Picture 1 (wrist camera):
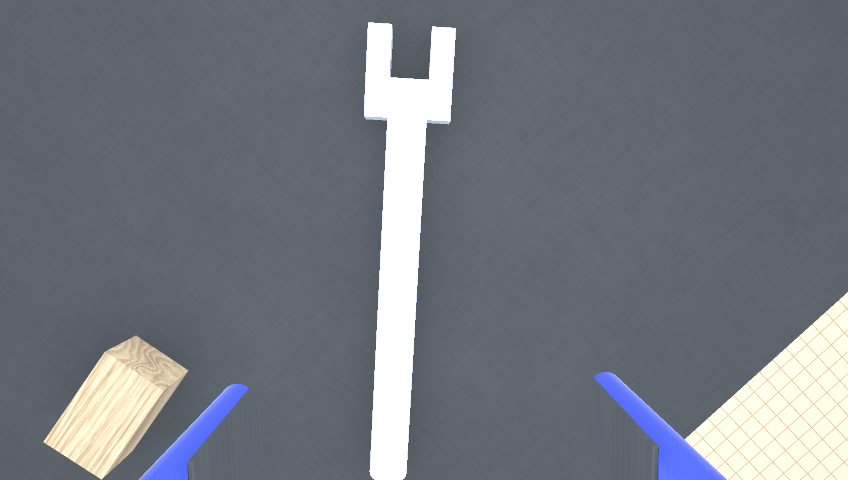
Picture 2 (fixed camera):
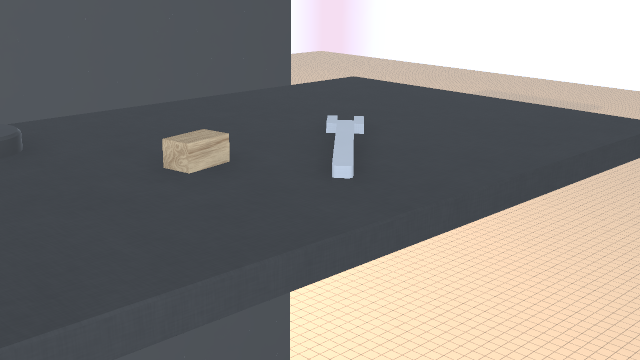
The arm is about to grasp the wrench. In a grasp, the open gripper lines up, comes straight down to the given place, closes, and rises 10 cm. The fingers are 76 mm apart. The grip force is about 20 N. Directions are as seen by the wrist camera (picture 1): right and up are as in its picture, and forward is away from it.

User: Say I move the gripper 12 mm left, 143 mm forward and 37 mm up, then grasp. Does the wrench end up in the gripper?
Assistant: Yes

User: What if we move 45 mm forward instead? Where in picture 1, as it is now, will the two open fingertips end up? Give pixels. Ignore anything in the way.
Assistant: (305, 368) and (540, 360)

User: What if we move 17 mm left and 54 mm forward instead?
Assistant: (260, 361) and (484, 354)

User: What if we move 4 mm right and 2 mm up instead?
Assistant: (276, 408) and (597, 398)

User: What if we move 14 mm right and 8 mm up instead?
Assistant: (322, 381) and (643, 370)
